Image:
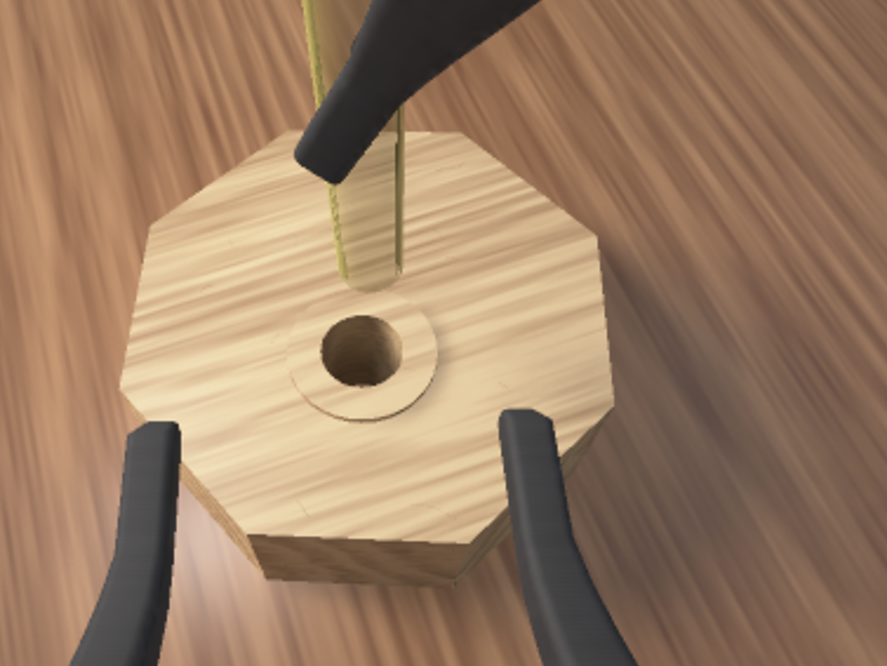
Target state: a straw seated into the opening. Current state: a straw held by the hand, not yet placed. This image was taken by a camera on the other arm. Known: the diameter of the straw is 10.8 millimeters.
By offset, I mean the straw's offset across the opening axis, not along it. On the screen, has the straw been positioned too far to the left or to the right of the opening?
It has been positioned too far to the right.

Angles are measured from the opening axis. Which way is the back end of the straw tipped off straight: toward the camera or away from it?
The back end is tipped toward the camera.

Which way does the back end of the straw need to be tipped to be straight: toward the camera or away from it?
The back end needs to be tipped away from the camera.

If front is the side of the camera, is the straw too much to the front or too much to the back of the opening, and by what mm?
Too much to the back, 2.3 mm.

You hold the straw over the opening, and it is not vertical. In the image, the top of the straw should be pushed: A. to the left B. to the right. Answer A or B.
B

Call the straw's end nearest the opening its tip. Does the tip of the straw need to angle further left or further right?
Further left

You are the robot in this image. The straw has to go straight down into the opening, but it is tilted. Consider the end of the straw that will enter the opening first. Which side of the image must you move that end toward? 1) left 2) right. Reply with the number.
1
